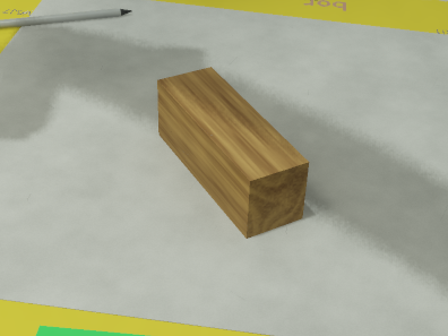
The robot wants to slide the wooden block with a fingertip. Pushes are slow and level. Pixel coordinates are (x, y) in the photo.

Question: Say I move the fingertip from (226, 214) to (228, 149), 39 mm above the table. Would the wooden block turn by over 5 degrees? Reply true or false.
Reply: true
